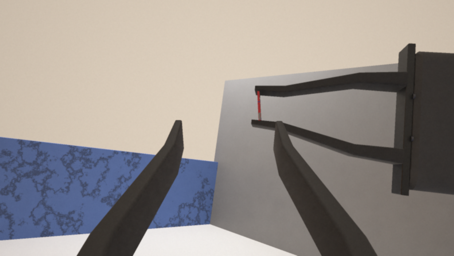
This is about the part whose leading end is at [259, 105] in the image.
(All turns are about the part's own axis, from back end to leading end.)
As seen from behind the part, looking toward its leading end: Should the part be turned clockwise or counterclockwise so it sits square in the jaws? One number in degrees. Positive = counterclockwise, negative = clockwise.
+9
